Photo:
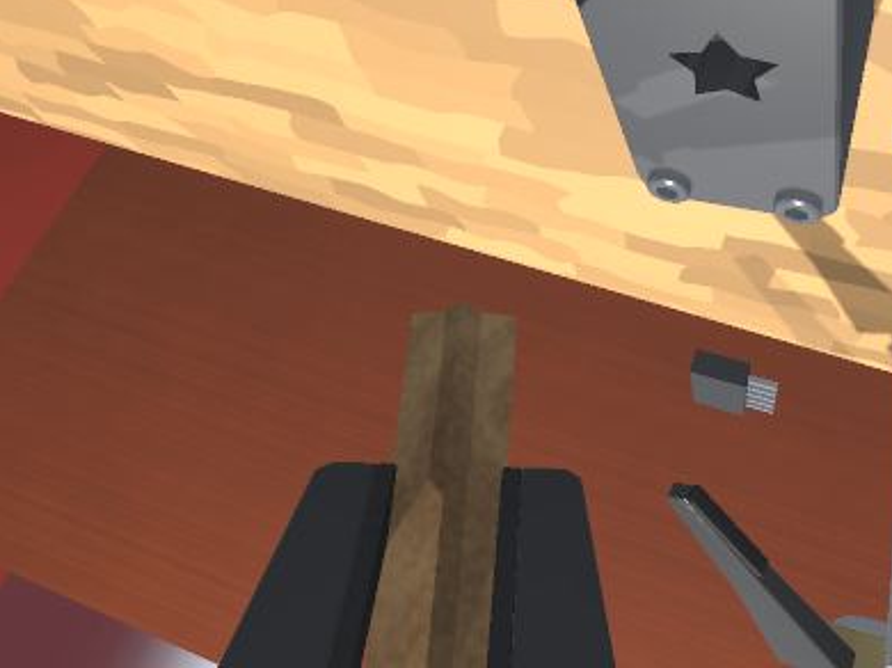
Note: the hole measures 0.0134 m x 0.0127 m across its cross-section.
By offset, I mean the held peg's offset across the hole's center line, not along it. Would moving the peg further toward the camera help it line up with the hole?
Yes

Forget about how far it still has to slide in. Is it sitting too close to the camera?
No

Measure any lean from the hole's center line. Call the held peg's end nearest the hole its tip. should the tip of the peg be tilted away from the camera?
no

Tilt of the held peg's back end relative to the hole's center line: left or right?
Right

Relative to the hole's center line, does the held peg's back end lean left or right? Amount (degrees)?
Right, 16.6°

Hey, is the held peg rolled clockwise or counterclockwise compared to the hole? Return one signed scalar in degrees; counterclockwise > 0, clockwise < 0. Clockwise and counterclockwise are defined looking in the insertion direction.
-17.3

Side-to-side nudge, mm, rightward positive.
19 mm

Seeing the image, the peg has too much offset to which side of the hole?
The left
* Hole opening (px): (723, 70)
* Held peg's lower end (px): (465, 321)
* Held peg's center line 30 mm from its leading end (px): (435, 635)
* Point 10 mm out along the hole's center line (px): (703, 139)
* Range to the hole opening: 10.0 cm
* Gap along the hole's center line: 36 mm
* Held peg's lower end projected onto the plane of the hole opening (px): (567, 67)
